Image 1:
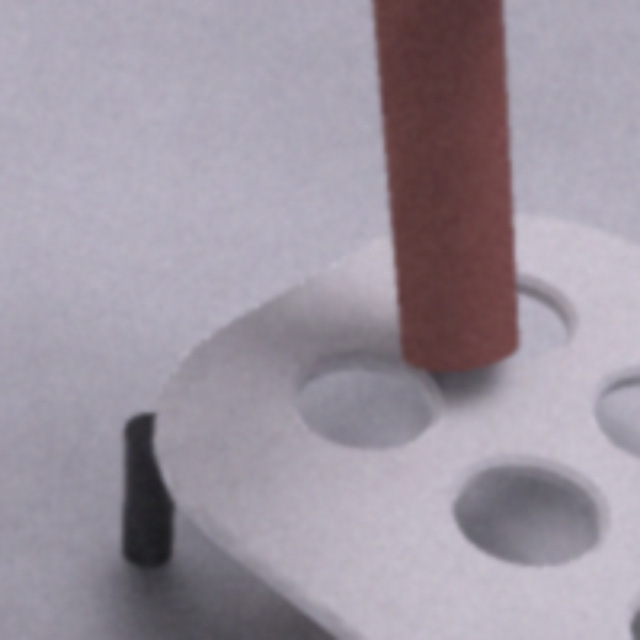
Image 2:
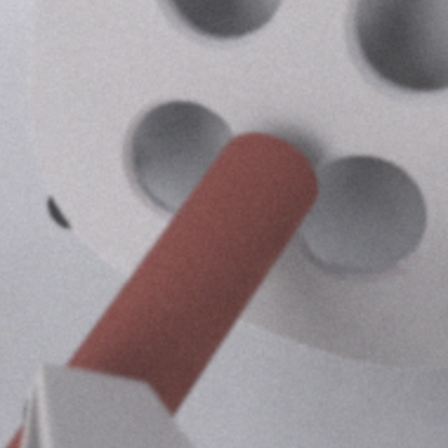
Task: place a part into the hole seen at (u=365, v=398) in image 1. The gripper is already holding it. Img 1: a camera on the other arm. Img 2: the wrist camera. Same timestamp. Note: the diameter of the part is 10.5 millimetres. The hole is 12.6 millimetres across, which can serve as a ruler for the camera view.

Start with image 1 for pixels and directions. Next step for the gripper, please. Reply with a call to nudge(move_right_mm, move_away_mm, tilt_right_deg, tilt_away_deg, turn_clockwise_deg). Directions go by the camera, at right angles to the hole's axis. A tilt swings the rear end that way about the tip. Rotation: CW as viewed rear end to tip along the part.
nudge(-7.6, -6.1, 14, -17, 0)
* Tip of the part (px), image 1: (460, 350)
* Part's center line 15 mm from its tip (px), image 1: (449, 183)
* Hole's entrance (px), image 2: (358, 219)
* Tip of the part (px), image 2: (269, 175)
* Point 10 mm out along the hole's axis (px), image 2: (331, 264)
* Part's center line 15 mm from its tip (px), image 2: (195, 282)
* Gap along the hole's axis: 2.1 mm
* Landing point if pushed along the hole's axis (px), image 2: (275, 167)
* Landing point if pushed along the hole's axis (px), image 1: (456, 368)
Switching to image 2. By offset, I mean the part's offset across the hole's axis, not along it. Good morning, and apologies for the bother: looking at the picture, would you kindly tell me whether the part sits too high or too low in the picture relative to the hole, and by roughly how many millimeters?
Too high, by 3.5 mm
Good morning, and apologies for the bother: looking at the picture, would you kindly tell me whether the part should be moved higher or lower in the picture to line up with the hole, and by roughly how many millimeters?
Lower, by 3.5 mm
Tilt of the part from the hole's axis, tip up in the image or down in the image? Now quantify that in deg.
20.7° up
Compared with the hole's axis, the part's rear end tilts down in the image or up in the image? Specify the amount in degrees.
20.7° down
